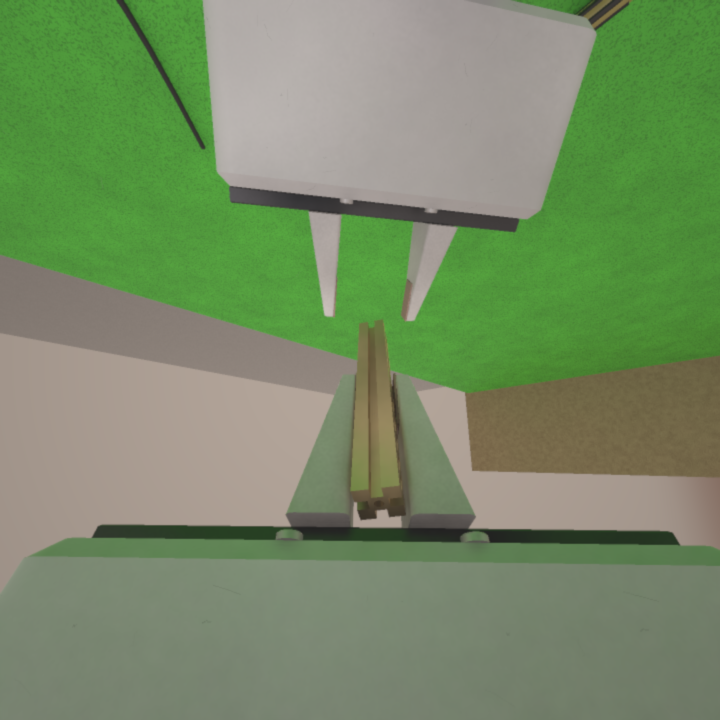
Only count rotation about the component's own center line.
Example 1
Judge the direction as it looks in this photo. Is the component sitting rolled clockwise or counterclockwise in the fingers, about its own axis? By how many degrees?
counterclockwise, 11°
